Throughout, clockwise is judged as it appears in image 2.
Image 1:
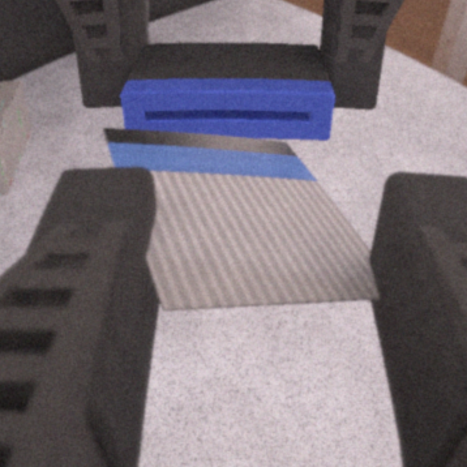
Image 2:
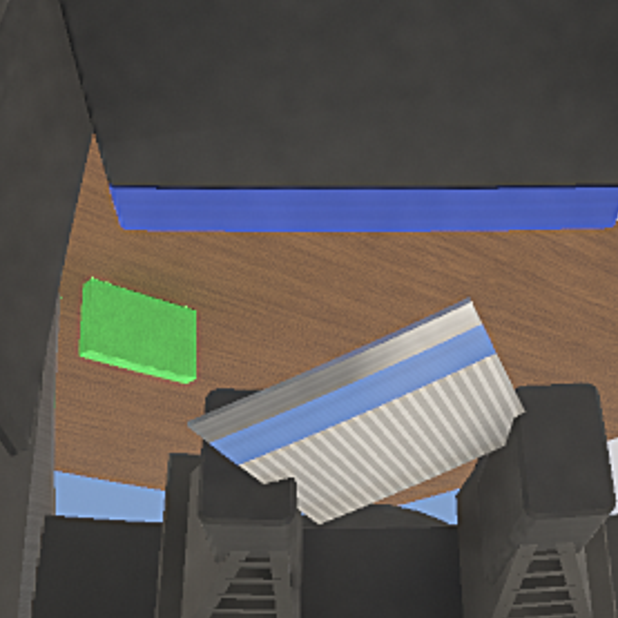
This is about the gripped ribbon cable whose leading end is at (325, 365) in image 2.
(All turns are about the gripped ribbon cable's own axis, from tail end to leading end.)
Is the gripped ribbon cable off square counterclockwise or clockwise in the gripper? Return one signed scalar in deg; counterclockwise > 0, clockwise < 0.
16.6
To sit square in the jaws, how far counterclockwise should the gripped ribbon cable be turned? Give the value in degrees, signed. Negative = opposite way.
-16.6
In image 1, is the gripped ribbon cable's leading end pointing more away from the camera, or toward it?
Away
